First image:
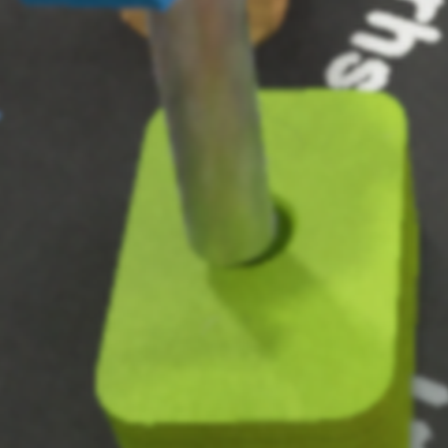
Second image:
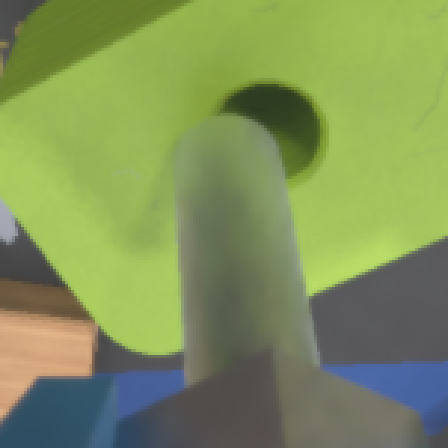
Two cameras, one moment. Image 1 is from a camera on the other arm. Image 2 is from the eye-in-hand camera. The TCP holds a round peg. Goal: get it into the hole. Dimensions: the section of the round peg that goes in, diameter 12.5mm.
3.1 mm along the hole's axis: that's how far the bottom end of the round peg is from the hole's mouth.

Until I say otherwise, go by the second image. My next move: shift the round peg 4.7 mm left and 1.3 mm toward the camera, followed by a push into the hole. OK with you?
No. That move goes the wrong way. Swing the round peg's rear end 6° left, pivoting on its tip. Move the round peg 4.7 mm right and 1.3 mm toward the camera. Then push it straight in.
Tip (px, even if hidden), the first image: [232, 239]
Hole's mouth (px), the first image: [248, 227]
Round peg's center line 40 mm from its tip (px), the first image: [197, 19]
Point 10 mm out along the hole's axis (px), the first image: [237, 183]
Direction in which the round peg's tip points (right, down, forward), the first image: [-0.01, 0.73, 0.68]
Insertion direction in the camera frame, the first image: [0.04, 0.67, 0.74]
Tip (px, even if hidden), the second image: [226, 158]
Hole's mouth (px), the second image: [267, 138]
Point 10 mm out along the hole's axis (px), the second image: [266, 181]
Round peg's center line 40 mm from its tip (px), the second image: [253, 376]
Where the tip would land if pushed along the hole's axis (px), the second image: [227, 145]
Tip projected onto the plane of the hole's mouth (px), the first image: [235, 253]
